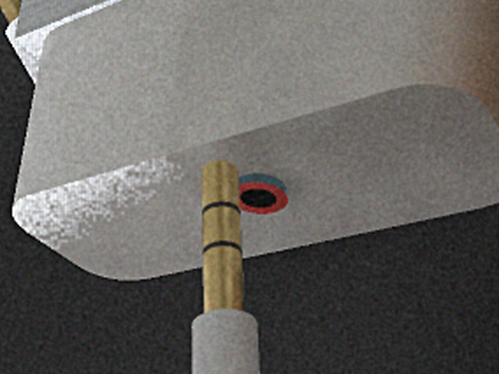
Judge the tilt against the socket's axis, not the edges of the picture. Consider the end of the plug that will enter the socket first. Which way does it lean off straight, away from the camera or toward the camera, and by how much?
Away from the camera, 5.4°
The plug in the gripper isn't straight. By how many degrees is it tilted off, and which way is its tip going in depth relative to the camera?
5.4°, tip away from the camera
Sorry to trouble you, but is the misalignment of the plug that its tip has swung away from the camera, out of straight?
Yes
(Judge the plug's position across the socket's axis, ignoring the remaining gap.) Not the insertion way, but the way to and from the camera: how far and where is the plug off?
12 mm too close to the camera
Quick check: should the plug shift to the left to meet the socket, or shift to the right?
It should shift to the right.
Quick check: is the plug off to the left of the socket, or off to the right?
It's off to the left.
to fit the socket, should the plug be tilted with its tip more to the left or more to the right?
right
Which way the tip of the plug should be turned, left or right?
It should be turned to the right.
